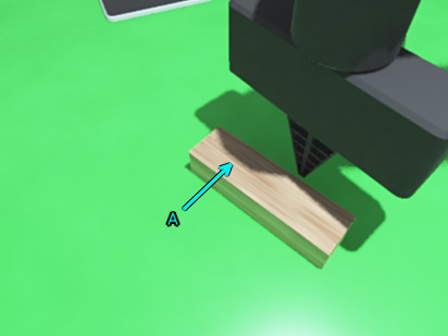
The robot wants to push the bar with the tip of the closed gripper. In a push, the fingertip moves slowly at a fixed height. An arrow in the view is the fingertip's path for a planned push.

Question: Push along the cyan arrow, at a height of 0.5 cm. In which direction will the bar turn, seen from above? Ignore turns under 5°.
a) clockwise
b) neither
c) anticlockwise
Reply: a
